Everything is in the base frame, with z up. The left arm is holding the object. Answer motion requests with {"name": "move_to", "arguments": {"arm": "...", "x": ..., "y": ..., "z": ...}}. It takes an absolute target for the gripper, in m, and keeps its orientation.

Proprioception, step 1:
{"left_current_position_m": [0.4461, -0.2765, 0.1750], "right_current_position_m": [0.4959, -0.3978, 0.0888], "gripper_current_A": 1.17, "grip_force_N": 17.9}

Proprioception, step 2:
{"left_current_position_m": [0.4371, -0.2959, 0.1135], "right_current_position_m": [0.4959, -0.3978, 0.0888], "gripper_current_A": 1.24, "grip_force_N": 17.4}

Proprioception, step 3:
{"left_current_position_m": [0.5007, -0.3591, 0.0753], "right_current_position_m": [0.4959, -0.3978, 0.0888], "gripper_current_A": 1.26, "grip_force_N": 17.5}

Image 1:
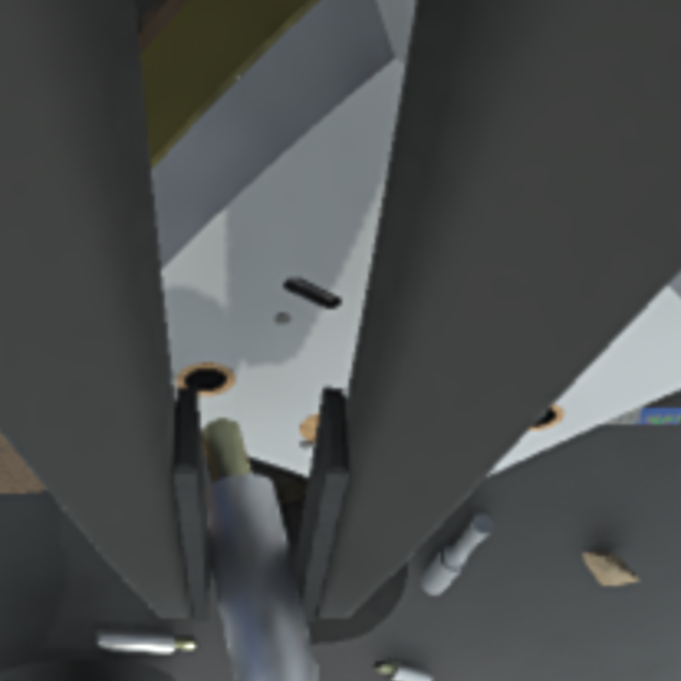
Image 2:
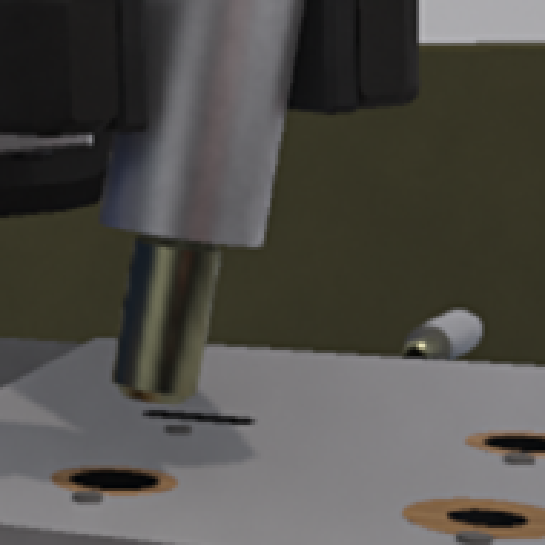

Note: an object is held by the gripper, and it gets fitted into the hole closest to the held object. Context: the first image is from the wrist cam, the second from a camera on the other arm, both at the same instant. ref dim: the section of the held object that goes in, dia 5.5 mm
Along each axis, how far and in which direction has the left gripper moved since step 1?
[0.0546, -0.0826, -0.0997]
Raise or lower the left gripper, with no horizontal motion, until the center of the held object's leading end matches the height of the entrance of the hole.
{"name": "move_to", "arguments": {"arm": "left", "x": 0.5007, "y": -0.3591, "z": 0.0692}}
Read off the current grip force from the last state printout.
17.5 N
